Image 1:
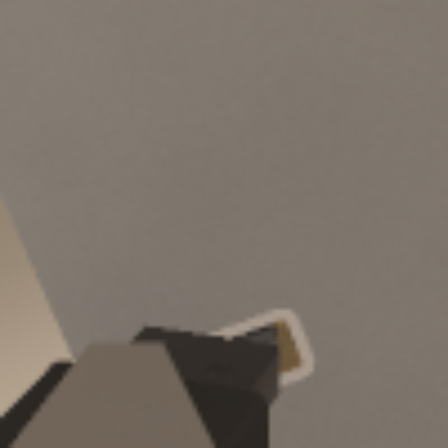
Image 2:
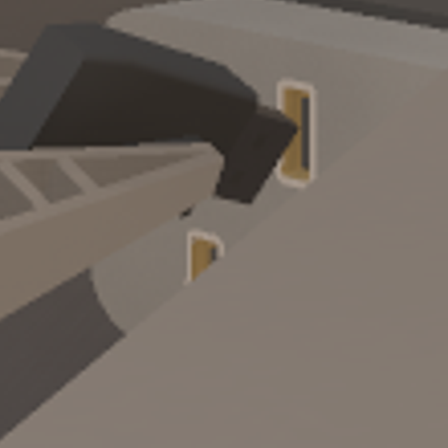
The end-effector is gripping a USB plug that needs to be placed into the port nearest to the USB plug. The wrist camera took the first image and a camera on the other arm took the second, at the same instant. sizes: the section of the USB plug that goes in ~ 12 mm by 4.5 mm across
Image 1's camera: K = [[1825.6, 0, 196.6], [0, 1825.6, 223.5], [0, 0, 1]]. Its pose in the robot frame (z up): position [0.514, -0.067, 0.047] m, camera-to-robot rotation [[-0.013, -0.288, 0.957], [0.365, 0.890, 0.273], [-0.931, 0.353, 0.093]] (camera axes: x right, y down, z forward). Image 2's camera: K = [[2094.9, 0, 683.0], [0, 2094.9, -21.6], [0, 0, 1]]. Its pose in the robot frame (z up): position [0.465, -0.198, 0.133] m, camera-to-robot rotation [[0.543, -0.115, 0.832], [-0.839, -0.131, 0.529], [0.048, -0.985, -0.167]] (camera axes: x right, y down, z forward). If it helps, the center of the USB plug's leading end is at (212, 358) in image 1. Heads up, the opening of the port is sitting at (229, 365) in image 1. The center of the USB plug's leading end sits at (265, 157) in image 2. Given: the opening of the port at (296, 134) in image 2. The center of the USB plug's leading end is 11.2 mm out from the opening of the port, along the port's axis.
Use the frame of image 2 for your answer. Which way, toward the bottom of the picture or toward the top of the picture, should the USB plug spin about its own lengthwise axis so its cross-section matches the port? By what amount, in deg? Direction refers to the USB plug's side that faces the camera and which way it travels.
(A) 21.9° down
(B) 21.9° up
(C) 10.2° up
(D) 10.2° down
B
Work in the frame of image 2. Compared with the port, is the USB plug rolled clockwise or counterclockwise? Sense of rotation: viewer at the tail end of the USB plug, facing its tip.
clockwise
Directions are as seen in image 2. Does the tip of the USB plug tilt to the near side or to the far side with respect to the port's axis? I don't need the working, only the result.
far side
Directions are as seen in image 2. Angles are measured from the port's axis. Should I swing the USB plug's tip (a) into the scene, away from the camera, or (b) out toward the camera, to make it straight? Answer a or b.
b
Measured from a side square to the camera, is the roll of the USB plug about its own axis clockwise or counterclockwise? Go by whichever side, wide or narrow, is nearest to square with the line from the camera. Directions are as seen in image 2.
clockwise
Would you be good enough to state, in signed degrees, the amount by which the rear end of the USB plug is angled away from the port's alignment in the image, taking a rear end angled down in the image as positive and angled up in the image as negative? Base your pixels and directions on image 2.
-18.9°
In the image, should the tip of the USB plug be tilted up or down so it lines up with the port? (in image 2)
up
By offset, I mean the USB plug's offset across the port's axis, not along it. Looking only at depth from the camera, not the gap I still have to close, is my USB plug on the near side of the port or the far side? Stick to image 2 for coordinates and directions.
It's on the near side.
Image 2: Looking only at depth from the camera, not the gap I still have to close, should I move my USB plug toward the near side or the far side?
Toward the far side.
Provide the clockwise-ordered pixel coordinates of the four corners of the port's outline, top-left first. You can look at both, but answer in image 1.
(155, 366), (285, 317), (304, 365), (175, 413)
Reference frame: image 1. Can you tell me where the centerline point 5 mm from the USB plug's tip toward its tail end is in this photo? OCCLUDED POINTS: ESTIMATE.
(191, 384)
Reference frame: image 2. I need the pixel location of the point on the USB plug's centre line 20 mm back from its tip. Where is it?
(161, 129)
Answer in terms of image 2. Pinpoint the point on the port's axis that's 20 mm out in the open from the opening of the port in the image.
(185, 162)
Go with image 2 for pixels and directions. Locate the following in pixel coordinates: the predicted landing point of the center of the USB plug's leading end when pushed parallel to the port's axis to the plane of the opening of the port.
(326, 142)
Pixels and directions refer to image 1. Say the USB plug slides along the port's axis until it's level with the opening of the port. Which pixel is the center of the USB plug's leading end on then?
(209, 313)
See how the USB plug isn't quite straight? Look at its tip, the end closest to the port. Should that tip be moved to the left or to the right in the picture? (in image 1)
Left
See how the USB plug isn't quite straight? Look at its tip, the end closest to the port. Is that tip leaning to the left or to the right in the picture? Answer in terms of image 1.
Right
